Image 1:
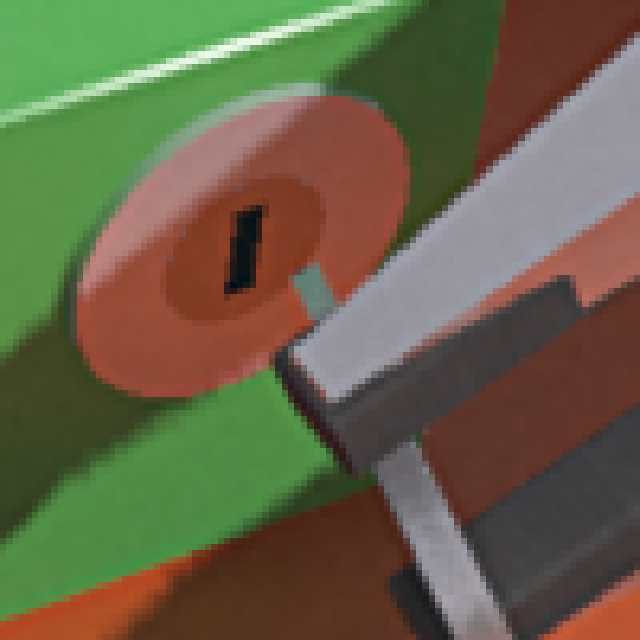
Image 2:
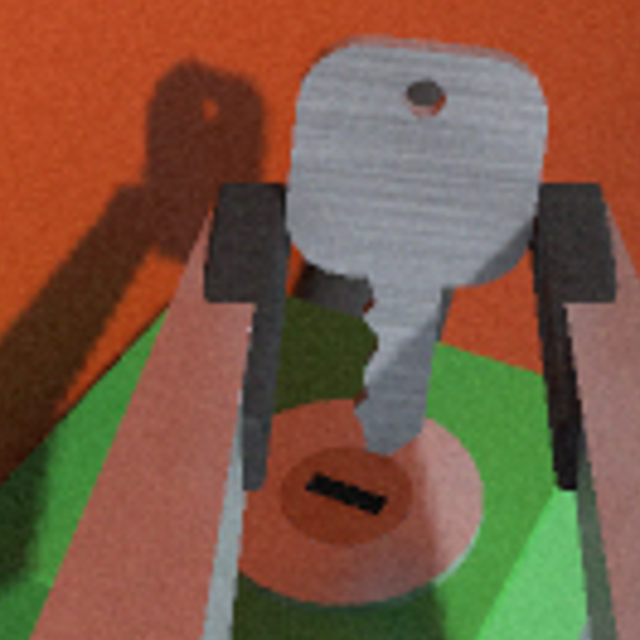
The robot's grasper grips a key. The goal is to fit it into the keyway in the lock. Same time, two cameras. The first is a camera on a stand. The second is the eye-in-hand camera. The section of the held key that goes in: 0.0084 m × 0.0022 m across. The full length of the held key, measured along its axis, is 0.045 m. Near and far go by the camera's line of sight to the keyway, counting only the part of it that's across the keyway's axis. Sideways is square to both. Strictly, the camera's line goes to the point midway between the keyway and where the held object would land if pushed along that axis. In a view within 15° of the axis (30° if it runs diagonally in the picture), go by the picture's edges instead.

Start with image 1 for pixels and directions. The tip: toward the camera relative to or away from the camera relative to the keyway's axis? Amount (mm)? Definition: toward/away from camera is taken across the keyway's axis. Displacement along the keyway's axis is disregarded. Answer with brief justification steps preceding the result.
Image 1: tip at (309, 279), keyway at (244, 250)
Image 2: tip at (379, 447), keyway at (346, 494)
Let g be the gap along the axis, d the offset away from image 1's camera, and s the offset to the right in image 1
s ≈ 2.4 mm
In image 1 it looks 4.8 mm out along the axis: 0.8 g + 0.6 d = 4.8
In image 2 it looks 3.6 mm across the axis (right is positive): -1.0 d + 0.08 s = 3.6
Solving: g = 8.6 mm, d = -3.4 mm
Answer: toward, 3.4 mm
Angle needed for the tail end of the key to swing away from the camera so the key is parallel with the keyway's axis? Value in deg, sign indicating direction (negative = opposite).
8
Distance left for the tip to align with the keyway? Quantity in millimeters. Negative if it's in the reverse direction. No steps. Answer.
2.4
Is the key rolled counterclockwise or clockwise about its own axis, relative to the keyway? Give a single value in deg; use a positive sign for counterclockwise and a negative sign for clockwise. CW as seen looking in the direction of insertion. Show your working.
Across its tip, its midline runs from (296, 285) to (322, 272)
Matched to the keyway, that would run from (295, 281) to (323, 277)
So it's rolled about 25° counterclockwise
Answer: 25
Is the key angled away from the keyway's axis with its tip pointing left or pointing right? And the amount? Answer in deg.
right, 10 deg
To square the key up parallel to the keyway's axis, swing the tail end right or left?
right
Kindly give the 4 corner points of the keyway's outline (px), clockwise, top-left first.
(234, 211), (266, 201), (253, 287), (223, 297)
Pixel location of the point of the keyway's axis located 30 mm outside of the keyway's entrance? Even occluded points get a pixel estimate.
(456, 507)
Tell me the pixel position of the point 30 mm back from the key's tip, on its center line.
(447, 560)
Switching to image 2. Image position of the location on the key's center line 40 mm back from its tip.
(424, 91)
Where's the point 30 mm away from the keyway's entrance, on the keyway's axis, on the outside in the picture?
(340, 270)
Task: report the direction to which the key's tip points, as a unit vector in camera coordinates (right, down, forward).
[-0.12, 0.96, 0.26]
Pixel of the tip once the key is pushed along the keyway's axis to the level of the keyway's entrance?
(379, 507)
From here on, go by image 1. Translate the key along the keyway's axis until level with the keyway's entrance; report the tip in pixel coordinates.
(251, 209)
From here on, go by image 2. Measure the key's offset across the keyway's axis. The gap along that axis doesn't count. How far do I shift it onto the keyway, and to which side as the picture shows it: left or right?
3.6 mm to the left
